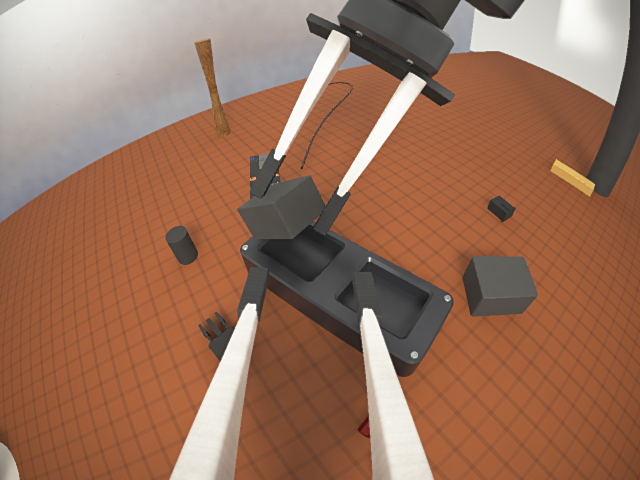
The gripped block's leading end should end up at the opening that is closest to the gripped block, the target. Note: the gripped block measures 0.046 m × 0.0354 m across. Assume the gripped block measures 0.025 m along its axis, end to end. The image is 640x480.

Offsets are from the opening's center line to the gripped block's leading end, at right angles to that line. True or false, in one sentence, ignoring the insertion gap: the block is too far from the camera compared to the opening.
True, it is too far from the camera.

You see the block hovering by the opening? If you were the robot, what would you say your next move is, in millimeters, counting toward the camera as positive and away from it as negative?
+9.2 mm

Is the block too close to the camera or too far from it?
Too far

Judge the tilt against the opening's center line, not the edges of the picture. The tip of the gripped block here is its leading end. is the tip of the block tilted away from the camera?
no

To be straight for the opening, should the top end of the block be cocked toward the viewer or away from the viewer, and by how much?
Toward the viewer, 25°

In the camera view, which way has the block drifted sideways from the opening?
To the left

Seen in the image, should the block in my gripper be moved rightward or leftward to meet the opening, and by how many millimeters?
Rightward, 5.1 mm

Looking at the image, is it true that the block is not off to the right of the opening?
Yes

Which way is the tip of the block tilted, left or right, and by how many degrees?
Right, 18 degrees

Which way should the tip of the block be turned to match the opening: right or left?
Left
